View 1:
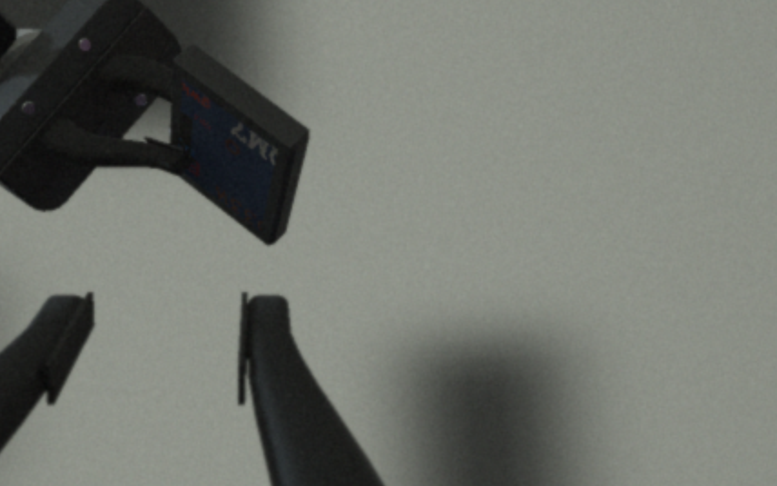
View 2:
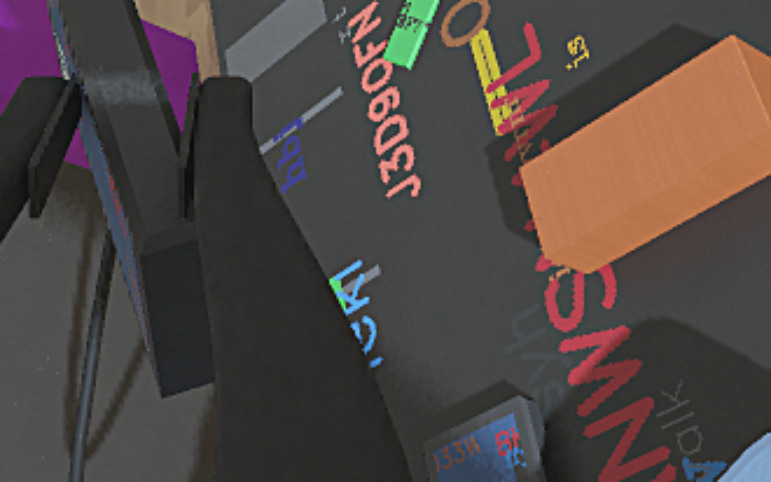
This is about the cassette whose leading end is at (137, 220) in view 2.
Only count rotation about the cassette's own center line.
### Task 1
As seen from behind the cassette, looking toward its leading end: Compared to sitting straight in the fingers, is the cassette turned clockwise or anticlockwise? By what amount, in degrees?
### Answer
18° anticlockwise
